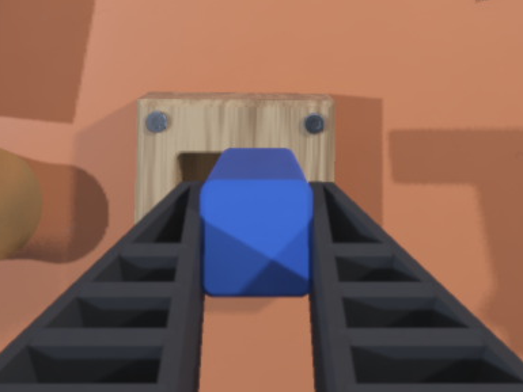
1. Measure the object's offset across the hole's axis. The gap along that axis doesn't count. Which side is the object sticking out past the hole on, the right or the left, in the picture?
right

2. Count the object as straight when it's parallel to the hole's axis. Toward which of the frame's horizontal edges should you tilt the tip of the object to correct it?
Toward the top edge

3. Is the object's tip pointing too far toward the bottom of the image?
Yes

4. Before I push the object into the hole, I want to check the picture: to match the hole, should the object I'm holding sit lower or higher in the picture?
lower

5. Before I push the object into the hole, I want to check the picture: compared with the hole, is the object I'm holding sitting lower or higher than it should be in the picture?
higher

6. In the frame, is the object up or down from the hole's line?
It's up from the line in the frame.
